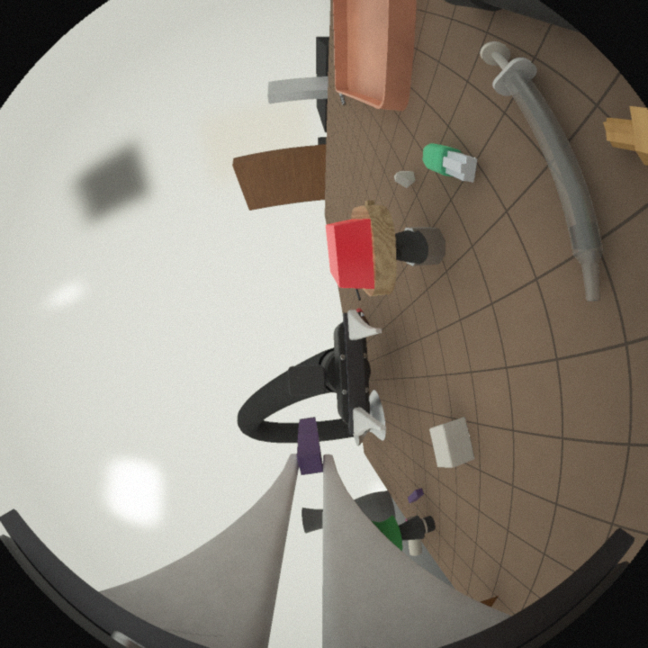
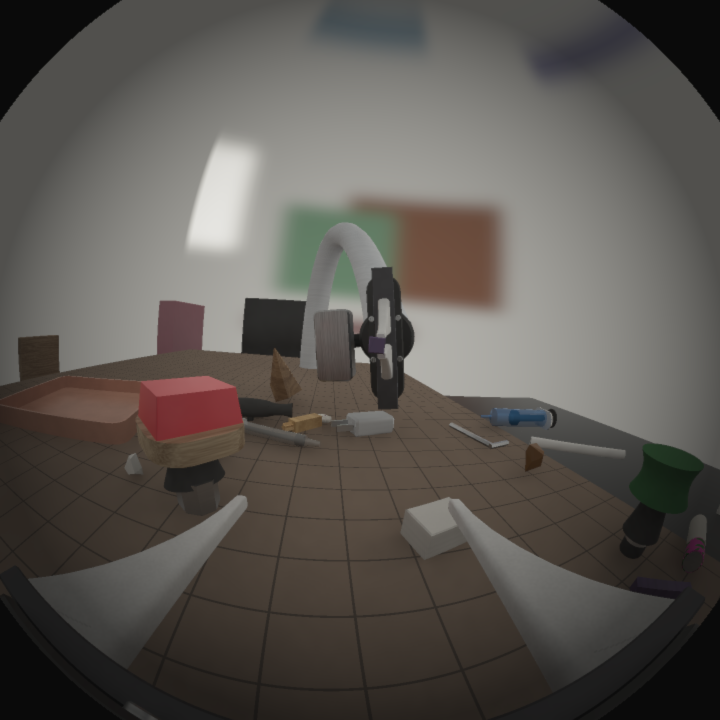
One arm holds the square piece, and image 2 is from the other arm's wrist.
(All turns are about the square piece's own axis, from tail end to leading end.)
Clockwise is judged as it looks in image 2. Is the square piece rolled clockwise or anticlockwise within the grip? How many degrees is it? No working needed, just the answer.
clockwise, 9 degrees
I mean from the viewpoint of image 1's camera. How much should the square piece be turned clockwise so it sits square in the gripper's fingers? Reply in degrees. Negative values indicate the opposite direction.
+9
